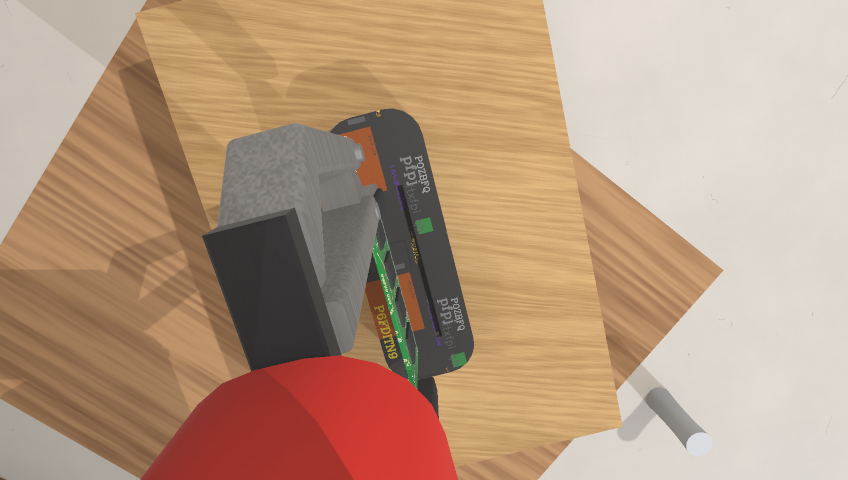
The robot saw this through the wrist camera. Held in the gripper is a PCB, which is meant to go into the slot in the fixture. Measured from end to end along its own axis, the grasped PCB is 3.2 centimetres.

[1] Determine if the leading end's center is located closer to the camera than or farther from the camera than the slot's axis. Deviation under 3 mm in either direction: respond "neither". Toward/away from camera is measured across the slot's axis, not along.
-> farther
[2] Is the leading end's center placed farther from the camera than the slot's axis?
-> yes
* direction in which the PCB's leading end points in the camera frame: [0.00, -0.24, 0.97]
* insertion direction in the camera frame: [-0.03, -0.22, 0.97]
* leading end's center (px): (396, 278)
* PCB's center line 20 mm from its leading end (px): (393, 296)
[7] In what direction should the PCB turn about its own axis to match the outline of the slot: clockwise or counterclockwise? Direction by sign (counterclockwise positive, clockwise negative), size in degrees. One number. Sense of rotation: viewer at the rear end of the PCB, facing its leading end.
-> 0
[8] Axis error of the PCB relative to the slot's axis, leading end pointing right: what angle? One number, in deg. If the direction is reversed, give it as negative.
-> 2
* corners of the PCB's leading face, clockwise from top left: (372, 203), (377, 202), (417, 348), (413, 349)
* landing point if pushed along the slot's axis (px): (396, 275)
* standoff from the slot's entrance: 4.0 mm
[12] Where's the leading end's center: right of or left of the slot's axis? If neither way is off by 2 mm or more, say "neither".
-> left
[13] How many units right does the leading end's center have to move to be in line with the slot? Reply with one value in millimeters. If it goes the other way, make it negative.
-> 9.2
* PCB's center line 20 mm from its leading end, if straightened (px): (394, 295)
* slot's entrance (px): (420, 263)
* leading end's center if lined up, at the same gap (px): (420, 266)
